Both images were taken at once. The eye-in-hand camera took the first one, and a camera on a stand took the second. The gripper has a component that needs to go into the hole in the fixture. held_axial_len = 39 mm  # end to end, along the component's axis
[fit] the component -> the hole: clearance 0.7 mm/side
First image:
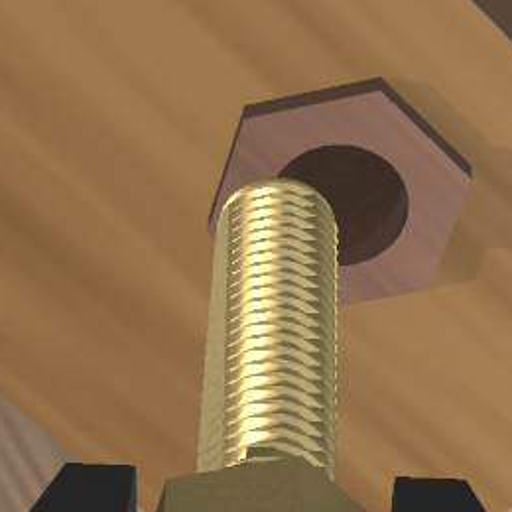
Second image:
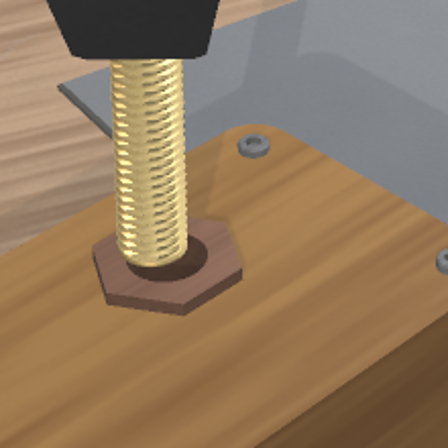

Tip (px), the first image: (276, 225)
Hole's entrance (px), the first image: (338, 206)
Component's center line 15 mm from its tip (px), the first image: (271, 360)
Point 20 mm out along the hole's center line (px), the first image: (338, 378)
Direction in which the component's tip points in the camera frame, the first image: [0.06, -0.61, 0.79]
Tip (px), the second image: (152, 247)
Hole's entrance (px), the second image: (167, 256)
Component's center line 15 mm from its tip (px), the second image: (149, 143)
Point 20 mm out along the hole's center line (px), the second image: (159, 119)
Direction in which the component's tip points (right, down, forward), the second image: [-0.12, 0.83, 0.54]
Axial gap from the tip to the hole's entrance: 5 mm
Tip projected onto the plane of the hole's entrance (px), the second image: (154, 278)
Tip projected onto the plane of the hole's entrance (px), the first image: (278, 189)

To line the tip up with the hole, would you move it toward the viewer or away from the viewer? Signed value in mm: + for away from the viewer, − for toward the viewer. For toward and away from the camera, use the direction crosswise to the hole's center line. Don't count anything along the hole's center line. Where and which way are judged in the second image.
4

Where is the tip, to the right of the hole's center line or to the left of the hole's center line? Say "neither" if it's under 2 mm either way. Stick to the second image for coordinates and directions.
neither

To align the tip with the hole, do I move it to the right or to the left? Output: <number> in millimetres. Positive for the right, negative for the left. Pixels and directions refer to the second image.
2
